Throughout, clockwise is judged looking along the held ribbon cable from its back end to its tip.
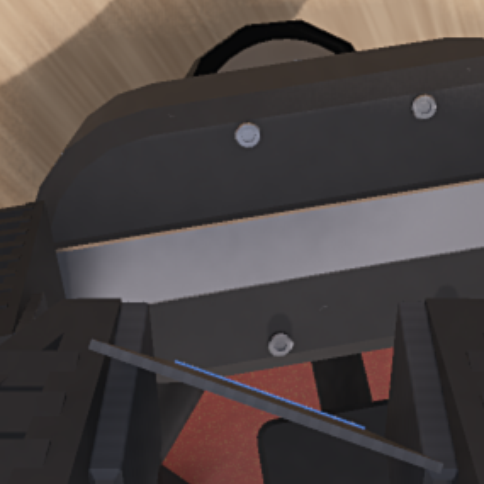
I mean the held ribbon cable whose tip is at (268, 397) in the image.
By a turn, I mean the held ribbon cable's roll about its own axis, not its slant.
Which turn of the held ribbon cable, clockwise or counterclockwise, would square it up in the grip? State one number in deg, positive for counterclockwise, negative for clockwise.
19
